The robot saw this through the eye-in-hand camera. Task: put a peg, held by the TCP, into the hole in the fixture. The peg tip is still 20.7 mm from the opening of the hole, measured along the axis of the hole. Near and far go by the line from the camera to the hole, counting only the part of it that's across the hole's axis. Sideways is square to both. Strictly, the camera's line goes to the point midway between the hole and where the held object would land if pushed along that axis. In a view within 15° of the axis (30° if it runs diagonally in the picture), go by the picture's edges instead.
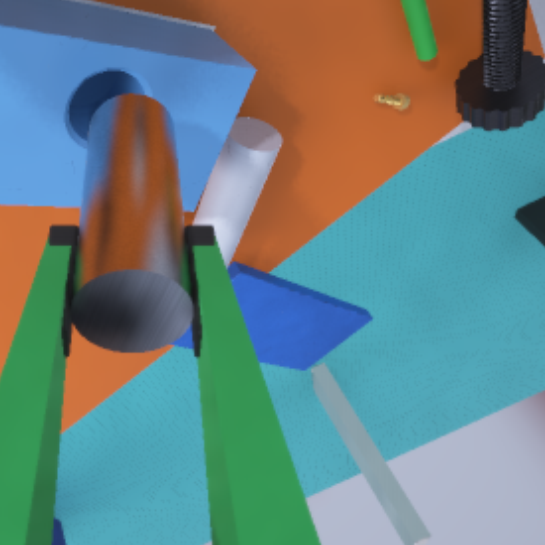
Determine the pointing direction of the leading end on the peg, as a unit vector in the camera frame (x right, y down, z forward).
[0.00, -0.66, 0.75]
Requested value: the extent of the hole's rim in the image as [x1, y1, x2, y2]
[70, 73, 147, 146]
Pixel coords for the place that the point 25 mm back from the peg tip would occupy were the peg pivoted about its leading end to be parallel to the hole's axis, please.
[164, 179]
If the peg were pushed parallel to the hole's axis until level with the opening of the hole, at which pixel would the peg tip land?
[109, 100]
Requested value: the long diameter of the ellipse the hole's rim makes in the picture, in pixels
82
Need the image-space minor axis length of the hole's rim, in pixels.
68
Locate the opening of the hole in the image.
[109, 111]
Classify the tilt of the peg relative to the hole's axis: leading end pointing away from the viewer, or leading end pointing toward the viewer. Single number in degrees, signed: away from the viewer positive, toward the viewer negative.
+12
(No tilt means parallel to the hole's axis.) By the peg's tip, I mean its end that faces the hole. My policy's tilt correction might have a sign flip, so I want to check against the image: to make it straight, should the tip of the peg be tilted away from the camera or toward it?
The tip should be tilted toward the camera.
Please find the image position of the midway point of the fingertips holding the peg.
[131, 237]
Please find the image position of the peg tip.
[131, 133]
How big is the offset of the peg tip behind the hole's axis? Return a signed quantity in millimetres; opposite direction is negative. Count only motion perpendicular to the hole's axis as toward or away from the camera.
-3.6
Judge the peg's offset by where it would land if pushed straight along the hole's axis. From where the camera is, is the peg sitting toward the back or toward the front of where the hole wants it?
front
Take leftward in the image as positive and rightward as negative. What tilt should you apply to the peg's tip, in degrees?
17°
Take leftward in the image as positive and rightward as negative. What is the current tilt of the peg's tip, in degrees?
-17°
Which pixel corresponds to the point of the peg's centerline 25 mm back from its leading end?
[131, 181]
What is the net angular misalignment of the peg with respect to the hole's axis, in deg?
21
